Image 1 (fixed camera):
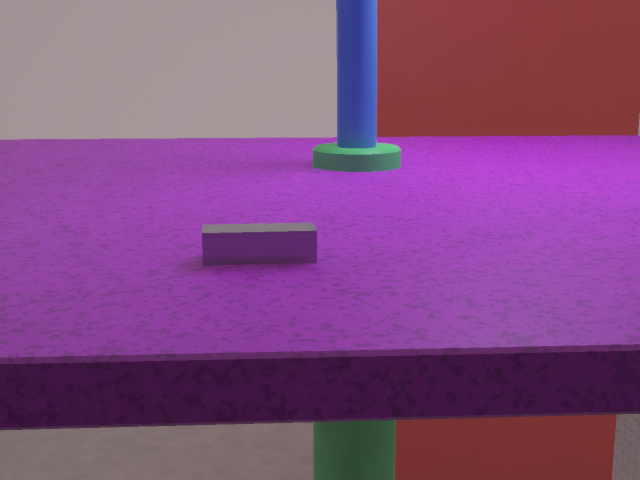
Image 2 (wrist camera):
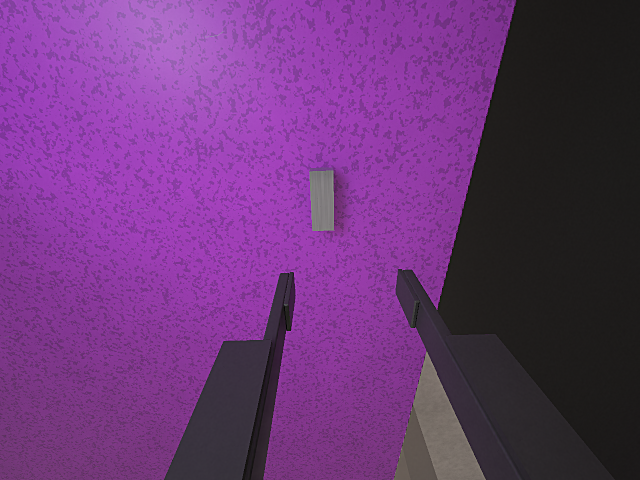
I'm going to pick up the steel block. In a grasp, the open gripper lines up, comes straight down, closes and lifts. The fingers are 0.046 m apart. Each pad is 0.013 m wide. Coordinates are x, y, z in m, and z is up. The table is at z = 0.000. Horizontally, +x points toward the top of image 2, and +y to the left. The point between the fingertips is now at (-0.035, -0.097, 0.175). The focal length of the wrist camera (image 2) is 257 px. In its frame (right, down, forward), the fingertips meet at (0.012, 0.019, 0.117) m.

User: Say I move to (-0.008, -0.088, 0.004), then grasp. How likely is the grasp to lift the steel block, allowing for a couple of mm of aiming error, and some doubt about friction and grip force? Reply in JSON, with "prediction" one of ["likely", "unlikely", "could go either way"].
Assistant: {"prediction": "could go either way"}
